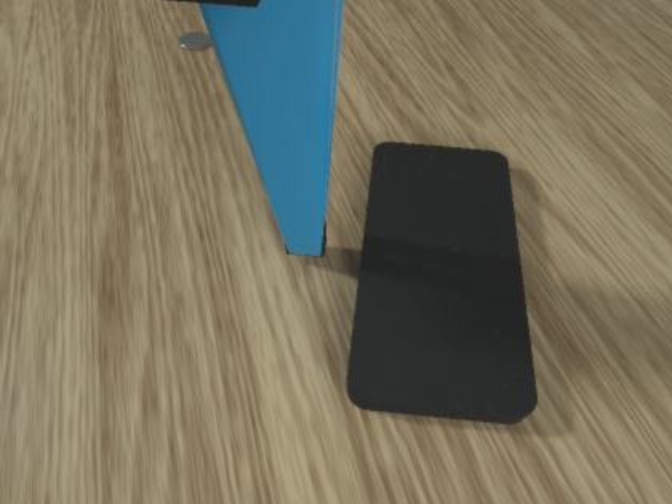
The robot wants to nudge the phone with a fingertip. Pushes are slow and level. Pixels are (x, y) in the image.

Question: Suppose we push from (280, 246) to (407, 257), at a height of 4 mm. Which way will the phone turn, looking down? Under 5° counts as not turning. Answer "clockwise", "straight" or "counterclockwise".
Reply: straight

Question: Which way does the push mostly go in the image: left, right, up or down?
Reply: right
